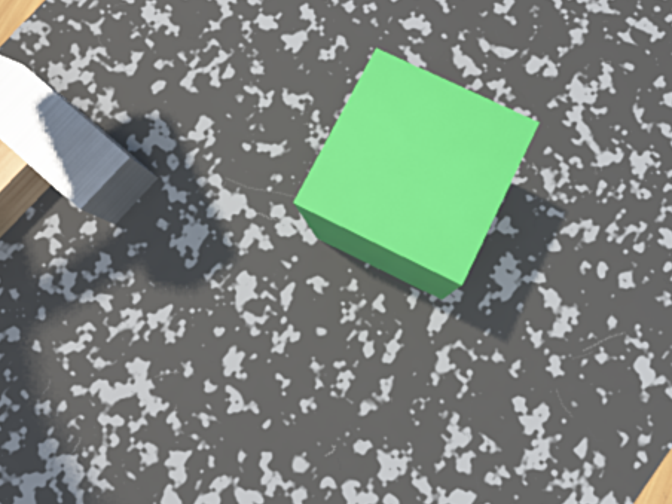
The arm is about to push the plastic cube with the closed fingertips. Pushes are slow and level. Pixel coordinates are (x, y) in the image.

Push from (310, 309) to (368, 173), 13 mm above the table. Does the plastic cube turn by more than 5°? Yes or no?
Yes
